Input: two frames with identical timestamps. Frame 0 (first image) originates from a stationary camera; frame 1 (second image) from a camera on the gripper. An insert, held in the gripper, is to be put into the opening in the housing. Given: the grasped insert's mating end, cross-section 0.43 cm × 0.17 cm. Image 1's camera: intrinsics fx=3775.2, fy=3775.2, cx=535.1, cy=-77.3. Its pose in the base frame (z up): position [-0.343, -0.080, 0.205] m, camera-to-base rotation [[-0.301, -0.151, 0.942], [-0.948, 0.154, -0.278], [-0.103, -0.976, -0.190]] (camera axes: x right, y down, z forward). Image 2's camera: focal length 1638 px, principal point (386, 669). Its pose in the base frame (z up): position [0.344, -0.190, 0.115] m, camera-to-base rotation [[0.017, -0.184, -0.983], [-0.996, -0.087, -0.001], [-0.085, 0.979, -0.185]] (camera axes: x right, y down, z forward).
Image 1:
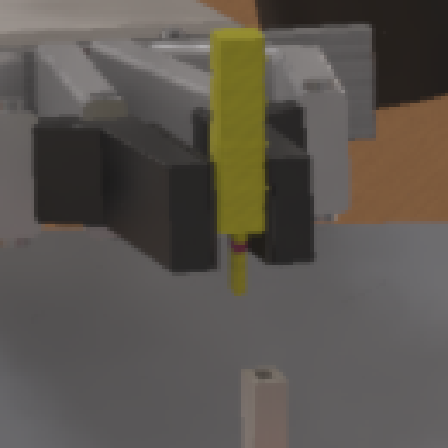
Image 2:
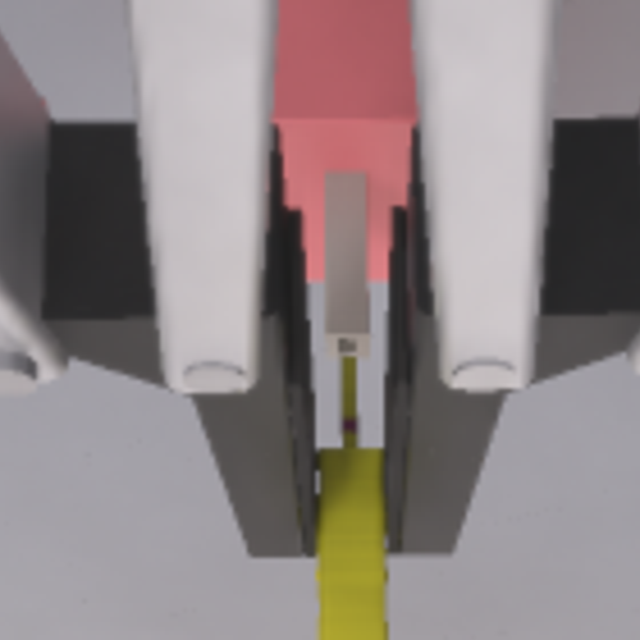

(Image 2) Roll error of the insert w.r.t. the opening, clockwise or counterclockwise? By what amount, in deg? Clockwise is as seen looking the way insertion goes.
Hard to tell from this view: probably between 22° clockwise and 30° counterclockwise. A closer look or another angle would help.
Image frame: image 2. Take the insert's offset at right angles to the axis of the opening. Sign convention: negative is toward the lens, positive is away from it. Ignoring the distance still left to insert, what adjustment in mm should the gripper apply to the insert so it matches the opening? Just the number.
16.2
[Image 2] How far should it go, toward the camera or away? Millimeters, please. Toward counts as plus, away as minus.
-16.2 mm
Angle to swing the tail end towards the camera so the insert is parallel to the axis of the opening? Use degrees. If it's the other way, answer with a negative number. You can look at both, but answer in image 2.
4
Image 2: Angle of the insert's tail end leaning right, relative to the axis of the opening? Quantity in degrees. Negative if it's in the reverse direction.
0
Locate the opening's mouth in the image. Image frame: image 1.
(264, 374)
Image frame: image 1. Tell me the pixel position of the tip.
(237, 291)
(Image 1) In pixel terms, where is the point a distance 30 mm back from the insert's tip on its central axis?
(237, 94)
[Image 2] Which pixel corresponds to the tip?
(348, 361)
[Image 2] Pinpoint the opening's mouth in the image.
(347, 346)
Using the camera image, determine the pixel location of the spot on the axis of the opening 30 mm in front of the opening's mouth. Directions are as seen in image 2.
(351, 601)
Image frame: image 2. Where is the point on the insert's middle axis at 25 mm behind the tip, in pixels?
(352, 598)
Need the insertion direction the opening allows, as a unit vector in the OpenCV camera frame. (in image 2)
[-0.02, -0.98, 0.18]
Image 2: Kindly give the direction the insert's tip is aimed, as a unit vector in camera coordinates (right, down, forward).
[-0.02, -0.99, 0.11]
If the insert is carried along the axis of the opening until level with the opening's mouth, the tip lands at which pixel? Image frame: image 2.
(347, 288)
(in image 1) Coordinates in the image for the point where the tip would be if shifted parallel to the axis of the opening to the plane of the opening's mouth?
(238, 345)
